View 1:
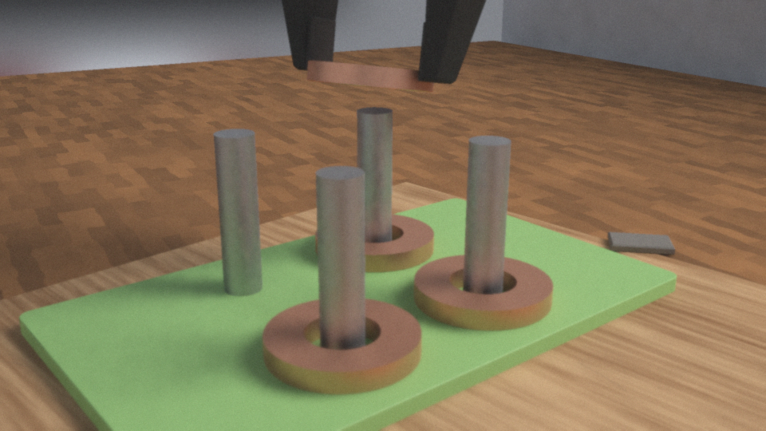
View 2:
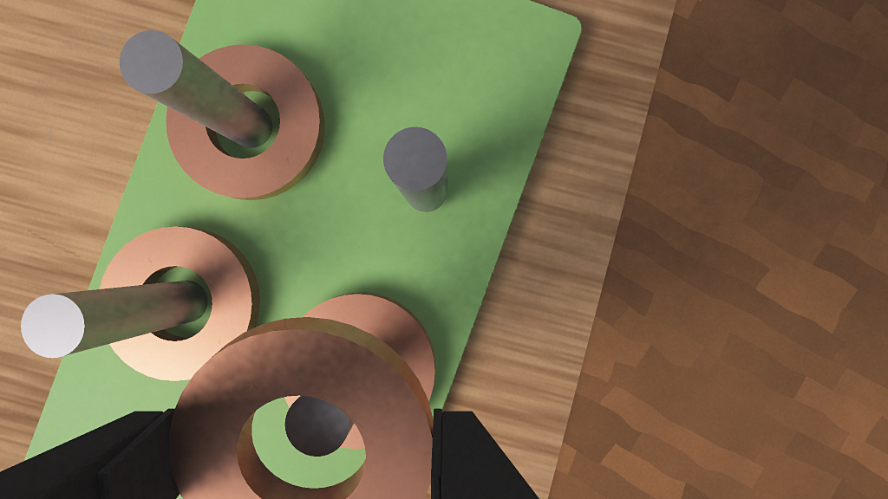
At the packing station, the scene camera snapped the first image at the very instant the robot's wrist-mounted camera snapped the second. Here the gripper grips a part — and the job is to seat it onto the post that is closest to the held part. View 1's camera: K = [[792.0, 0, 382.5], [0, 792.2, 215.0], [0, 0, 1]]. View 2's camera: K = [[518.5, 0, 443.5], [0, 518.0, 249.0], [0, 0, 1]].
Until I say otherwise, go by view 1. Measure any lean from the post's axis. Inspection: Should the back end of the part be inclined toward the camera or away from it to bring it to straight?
The back end should be inclined 9° toward the camera.
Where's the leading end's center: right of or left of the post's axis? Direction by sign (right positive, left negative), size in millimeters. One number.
-1.7
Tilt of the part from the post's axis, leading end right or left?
Left
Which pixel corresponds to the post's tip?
[374, 110]
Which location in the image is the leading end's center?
[370, 86]
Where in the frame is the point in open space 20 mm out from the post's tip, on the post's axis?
[374, 55]
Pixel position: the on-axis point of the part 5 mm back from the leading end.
[371, 72]
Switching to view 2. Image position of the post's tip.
[316, 424]
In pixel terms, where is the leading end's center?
[311, 434]
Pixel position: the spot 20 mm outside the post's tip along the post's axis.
[286, 464]
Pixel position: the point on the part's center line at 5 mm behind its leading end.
[304, 449]
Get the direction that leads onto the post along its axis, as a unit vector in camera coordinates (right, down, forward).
[0.01, 0.01, 1.00]
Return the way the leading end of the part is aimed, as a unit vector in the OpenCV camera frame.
[0.00, -0.18, 0.98]
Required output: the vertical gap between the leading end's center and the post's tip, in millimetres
8.9 mm
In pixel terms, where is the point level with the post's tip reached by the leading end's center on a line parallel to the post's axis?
[323, 418]
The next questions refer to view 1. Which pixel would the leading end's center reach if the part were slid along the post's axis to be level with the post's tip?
[370, 110]
